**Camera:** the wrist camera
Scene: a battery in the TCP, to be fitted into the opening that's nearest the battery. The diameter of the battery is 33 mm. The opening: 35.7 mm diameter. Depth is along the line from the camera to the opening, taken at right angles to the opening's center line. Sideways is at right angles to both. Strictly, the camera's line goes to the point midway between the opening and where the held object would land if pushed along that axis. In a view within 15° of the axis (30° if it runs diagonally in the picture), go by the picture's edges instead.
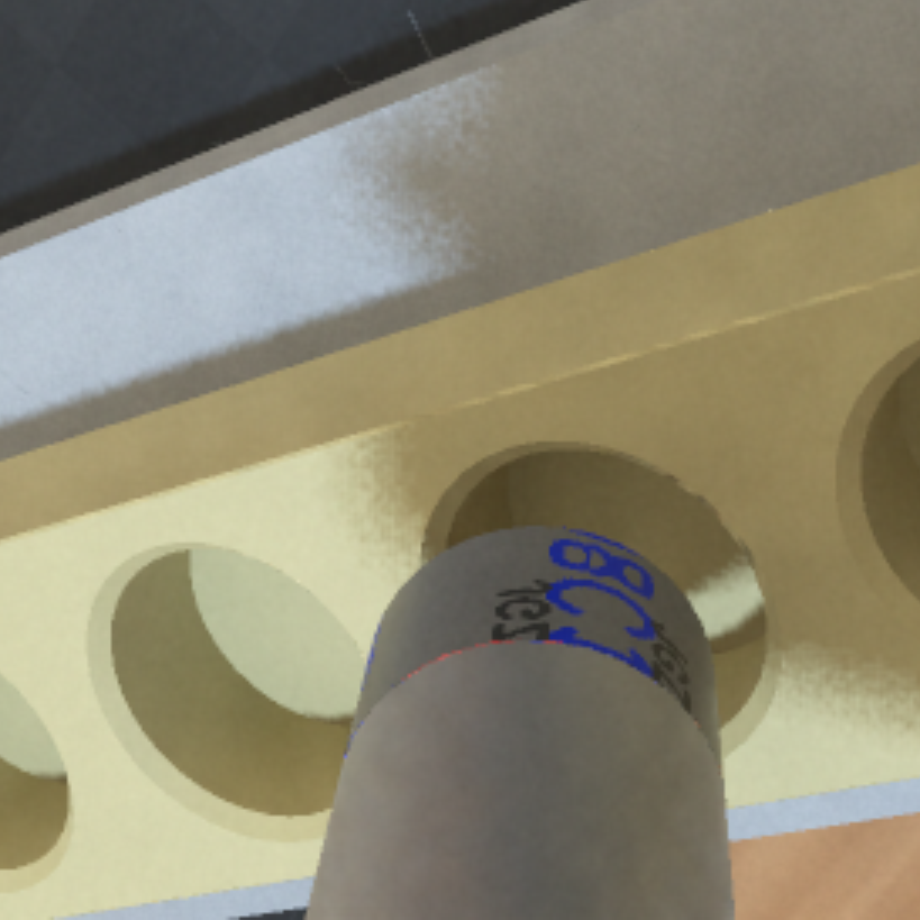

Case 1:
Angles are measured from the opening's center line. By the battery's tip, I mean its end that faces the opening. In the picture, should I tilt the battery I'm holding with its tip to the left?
No
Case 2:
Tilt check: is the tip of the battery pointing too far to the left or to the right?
left
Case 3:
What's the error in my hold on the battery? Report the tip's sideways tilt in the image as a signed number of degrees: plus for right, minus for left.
-15°
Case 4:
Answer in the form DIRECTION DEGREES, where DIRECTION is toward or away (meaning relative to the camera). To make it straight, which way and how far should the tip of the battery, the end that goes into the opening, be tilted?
toward 13
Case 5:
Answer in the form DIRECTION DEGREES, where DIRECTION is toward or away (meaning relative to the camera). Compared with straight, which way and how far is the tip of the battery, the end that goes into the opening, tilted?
away 13
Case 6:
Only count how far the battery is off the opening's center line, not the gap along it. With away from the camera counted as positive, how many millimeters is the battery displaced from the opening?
-2.0 mm
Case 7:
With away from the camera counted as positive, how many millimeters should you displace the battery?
2.0 mm
